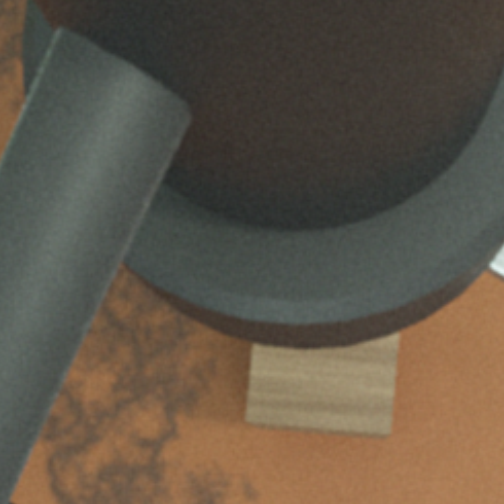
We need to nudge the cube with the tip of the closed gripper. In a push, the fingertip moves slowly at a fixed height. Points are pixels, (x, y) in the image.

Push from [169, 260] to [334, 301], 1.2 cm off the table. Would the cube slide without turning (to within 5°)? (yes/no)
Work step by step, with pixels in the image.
In the image, it goes mostly right.
The center of mass is at [326, 364].
The push's line passes above the center of mass.
Pushing right, above the center of mass, turns it clockwise.
Answer: no
